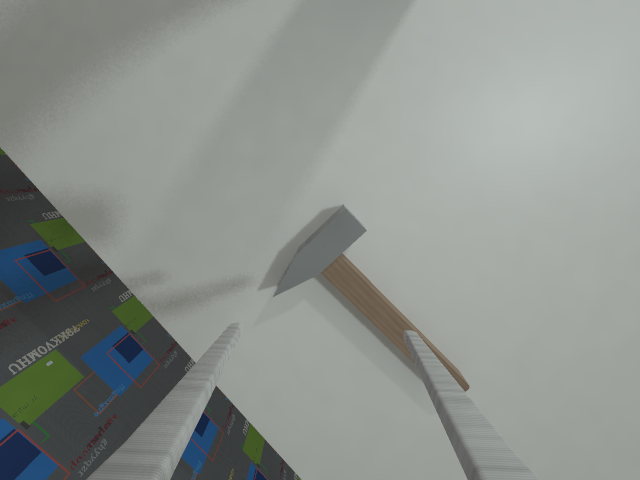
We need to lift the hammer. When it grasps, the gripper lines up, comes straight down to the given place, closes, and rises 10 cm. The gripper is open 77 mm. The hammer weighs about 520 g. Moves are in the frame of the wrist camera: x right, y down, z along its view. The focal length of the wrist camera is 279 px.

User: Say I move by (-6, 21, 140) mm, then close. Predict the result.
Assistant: A finger hits the hammer on the way in.
